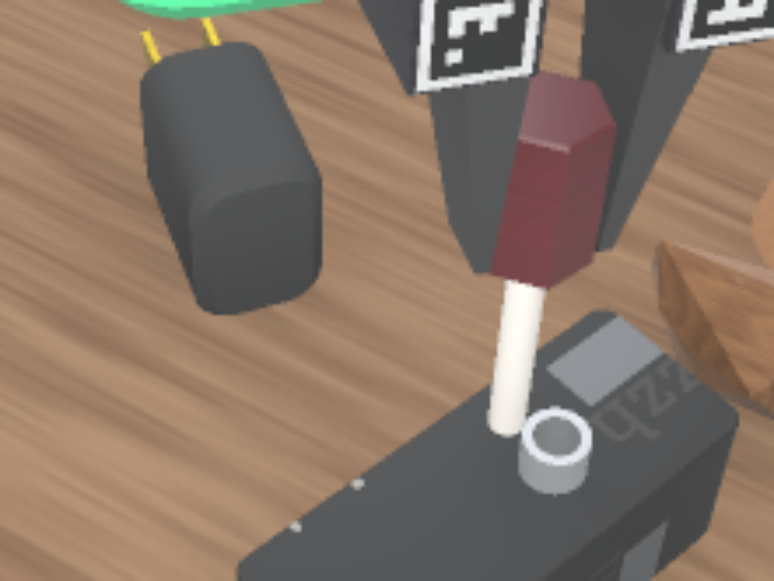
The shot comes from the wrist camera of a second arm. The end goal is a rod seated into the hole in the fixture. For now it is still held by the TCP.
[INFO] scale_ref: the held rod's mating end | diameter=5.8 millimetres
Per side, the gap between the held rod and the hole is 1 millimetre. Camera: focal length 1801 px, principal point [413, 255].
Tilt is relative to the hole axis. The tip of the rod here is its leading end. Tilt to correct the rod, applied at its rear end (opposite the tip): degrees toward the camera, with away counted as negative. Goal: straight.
5°

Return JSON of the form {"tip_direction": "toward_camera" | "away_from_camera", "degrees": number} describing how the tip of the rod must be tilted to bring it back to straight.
{"tip_direction": "away_from_camera", "degrees": 5}

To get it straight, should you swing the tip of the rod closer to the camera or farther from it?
farther

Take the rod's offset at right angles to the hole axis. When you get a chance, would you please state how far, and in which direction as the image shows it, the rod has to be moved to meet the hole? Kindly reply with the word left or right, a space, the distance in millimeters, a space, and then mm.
right 8.4 mm
